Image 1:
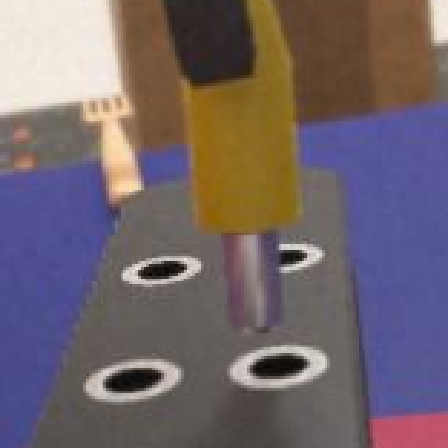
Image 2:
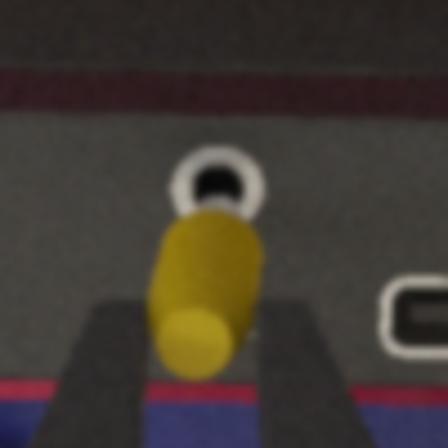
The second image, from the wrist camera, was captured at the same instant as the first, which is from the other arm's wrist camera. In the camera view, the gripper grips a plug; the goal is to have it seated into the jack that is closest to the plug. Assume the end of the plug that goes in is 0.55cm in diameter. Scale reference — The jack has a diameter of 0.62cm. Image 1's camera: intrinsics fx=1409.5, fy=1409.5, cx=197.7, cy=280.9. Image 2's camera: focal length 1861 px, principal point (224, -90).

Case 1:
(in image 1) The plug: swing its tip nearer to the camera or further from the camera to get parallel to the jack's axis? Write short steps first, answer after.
Tip at (256, 327)
20 mm back along its center line: (241, 127)
If it were straight, that would be at (231, 132)
The difference has a component of 4.0 px further from the camera
At about 2.61 px/mm, that's 4.0 / 2.61 = 1.5 mm
Its tail end leans asin(1.5 / 20) = 4° that way, so its tip points nearer to the camera
Answer: Further
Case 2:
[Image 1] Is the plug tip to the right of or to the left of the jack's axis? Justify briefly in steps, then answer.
Tip at (256, 327), jack at (278, 366)
Gap along the axis ≈ 4.5 mm
Pushed straight in, it lands at (262, 368)
Its miss has a component of 16.5 px to the left
Scale that way ≈ 10.03 px/mm
Offset = 16.5 / 10.03 = 1.6 mm
Answer: Left
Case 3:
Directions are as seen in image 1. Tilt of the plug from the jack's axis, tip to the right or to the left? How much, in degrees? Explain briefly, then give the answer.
Tip at (256, 327)
20 mm back along its center line: (241, 127)
If it were straight, that would be at (231, 132)
The difference has a component of 9.6 px to the right
At about 10.6 px/mm, that's 9.6 / 10.6 = 0.9 mm
Its tail end leans asin(0.9 / 20) = 3° that way, so its tip points to the left
Answer: Left, 3°
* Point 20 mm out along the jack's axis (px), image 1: (254, 175)
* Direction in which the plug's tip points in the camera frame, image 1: [0.09, 0.96, 0.27]
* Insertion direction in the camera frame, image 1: [0.13, 0.93, 0.34]
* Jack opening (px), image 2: (217, 189)
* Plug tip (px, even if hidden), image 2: (219, 218)
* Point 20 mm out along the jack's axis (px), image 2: (219, 263)
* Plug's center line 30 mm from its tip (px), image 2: (196, 330)
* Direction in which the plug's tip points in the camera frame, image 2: [0.07, -0.18, 0.98]
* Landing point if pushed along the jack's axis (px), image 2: (218, 203)
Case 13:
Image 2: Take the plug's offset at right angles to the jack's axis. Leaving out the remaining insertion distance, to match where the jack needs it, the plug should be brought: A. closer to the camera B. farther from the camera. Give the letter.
A
